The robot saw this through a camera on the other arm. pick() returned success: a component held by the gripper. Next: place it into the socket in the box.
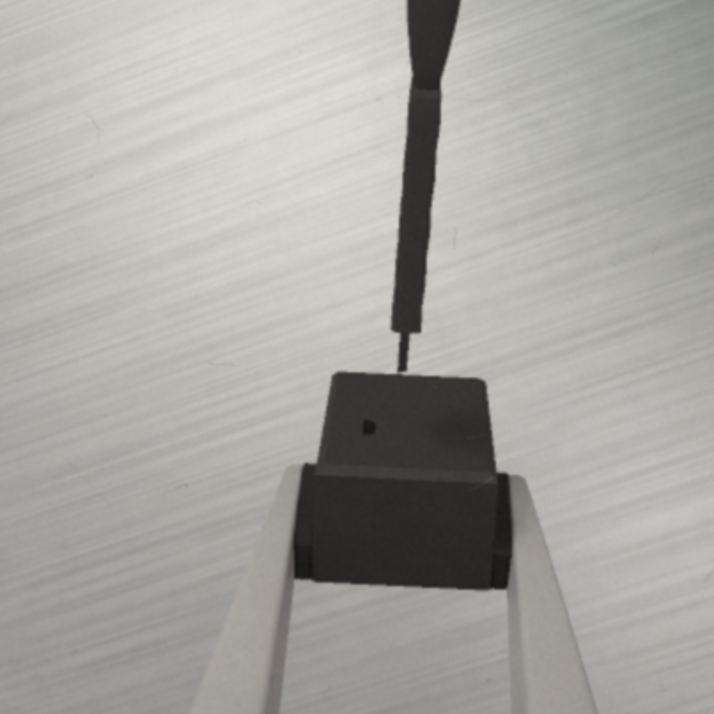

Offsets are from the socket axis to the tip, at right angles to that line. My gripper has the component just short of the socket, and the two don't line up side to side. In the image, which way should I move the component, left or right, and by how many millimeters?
Left, 3.8 mm

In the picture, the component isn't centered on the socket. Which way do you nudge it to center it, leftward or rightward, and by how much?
Leftward, 3.8 mm

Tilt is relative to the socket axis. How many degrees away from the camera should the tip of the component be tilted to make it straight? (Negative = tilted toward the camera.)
-4°

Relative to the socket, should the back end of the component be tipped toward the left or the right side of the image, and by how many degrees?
Toward the left side, 2 degrees
